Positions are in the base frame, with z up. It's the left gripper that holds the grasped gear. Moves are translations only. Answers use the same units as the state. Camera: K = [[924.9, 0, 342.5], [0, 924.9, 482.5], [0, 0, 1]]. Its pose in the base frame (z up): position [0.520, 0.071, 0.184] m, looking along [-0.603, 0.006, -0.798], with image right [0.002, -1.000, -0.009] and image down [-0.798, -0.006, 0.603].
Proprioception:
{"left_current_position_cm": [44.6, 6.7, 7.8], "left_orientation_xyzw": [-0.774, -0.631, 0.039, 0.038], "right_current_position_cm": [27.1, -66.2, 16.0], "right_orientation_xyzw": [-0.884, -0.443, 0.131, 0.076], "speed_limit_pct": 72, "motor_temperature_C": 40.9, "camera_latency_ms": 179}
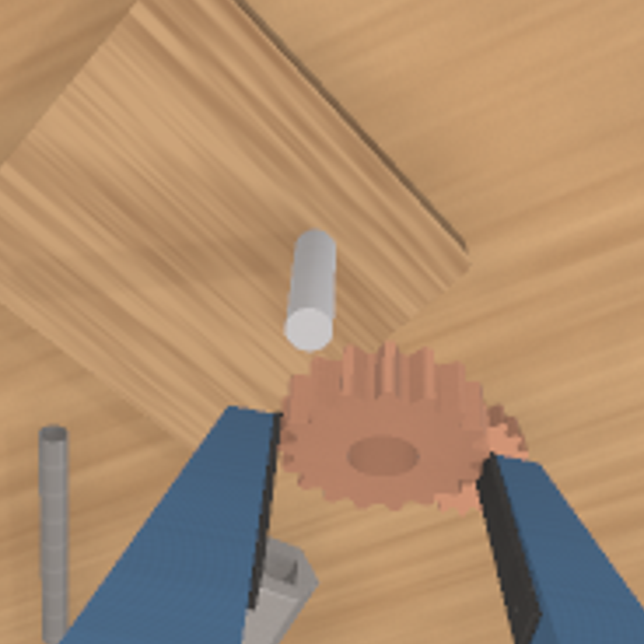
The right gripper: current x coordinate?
27.1 cm
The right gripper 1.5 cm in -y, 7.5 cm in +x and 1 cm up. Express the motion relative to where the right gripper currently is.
[7.5, -1.5, 1.0]
